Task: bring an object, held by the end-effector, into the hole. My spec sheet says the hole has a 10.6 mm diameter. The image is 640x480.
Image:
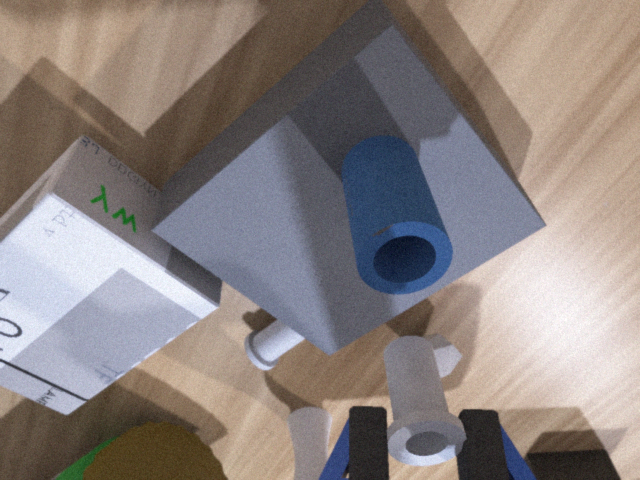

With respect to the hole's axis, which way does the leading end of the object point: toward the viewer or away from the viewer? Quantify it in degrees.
Away, 3 deg
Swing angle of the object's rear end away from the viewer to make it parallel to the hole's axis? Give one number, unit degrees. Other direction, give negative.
3
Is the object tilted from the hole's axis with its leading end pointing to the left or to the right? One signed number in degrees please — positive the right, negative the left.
1
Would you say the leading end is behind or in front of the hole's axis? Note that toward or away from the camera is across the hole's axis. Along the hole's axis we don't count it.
Behind
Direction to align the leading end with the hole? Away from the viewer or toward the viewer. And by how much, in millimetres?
Toward, 20.8 mm
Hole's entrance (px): (404, 260)
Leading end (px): (408, 352)
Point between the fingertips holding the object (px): (420, 416)
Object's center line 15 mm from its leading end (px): (422, 421)
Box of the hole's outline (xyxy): [373, 235, 436, 282]
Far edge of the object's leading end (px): (412, 368)
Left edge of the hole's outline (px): (374, 267)
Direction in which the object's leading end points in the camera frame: [-0.02, -0.60, 0.80]
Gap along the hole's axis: 2.8 mm
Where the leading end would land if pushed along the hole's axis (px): (405, 341)
